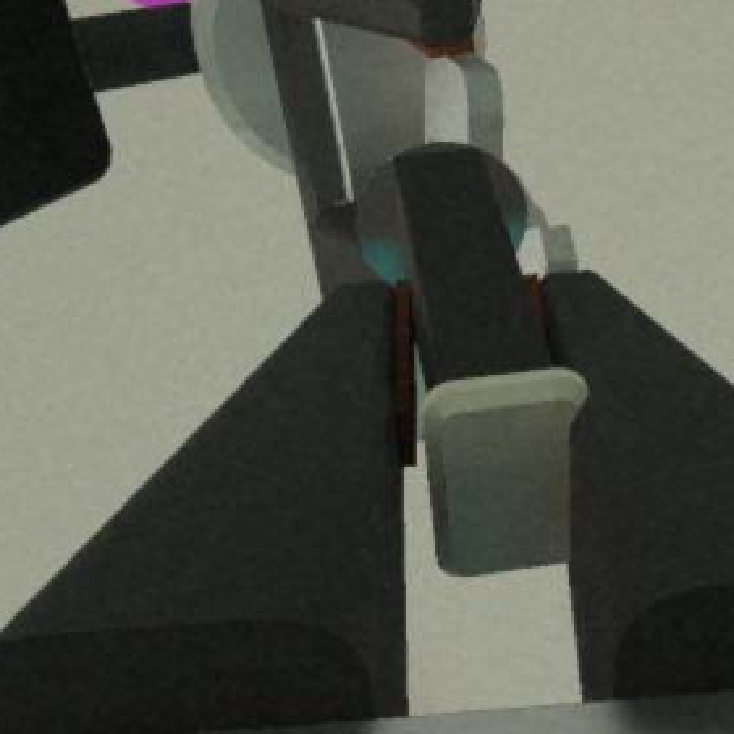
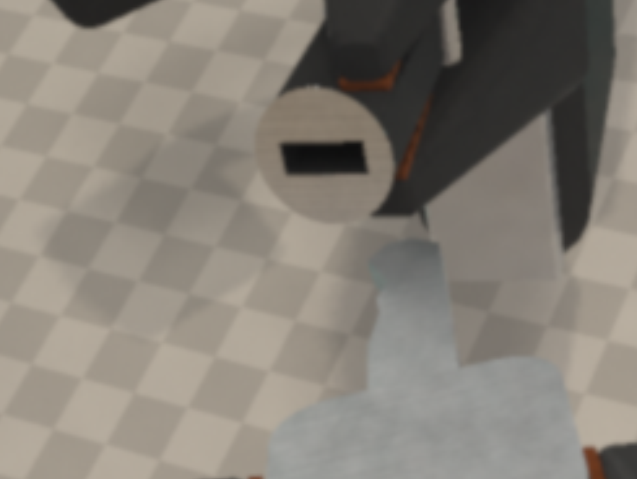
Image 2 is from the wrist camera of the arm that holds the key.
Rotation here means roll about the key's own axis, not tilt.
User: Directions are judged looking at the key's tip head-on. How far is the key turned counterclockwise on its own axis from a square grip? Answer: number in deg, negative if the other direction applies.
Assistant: -9
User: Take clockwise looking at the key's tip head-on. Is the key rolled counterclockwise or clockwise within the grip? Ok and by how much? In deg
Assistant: 9 degrees clockwise
